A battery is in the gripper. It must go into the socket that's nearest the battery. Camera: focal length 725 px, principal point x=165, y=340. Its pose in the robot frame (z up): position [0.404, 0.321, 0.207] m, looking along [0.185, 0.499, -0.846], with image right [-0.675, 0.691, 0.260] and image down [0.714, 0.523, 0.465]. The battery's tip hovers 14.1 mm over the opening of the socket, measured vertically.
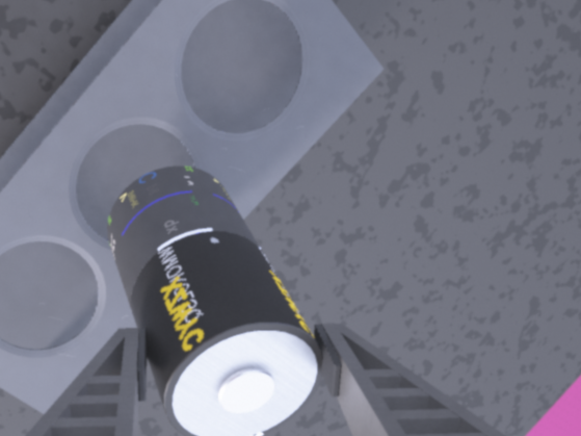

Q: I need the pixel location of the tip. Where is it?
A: x=170, y=223
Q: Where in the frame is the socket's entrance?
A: x=138, y=188
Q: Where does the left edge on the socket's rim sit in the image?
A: x=76, y=193
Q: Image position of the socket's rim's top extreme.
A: x=137, y=124
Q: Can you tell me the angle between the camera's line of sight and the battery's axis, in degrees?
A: 35°
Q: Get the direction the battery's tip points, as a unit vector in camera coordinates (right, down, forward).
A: [-0.24, -0.65, 0.72]
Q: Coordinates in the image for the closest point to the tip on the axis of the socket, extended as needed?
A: x=150, y=204
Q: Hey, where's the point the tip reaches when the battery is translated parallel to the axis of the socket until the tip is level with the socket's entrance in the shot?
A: x=156, y=206
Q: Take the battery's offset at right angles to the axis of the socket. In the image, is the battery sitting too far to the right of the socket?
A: Yes
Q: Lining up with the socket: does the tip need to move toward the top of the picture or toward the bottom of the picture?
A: up
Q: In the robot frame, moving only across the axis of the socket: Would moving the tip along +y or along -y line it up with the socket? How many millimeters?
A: -y, 7.4 mm
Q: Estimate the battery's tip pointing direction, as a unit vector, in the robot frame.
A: [-0.17, -0.14, -0.98]
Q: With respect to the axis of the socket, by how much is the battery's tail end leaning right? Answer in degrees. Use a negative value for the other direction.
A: -1
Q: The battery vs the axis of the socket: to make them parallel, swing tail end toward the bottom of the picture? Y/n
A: no
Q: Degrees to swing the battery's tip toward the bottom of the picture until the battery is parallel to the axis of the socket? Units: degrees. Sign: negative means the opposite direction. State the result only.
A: 13
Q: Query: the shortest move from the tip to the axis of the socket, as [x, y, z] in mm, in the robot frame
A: [-0.4, -7.4, 0.0]
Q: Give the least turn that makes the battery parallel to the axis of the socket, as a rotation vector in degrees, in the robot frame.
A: [8, -10, 0]
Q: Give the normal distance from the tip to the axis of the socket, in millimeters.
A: 7.4 mm
